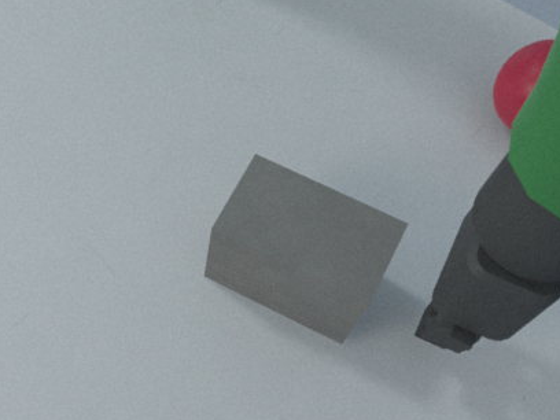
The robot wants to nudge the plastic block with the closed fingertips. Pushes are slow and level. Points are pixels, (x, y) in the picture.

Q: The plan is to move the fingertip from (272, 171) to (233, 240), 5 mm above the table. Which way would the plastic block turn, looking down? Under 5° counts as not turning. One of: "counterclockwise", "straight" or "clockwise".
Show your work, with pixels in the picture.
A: In the picture, it goes mostly down.
The center of mass is at (299, 251). Projected to the push's height, it's at (291, 271).
The push's line passes left of the center of mass.
Pushing down, left of the center of mass, turns it counterclockwise.
Answer: counterclockwise
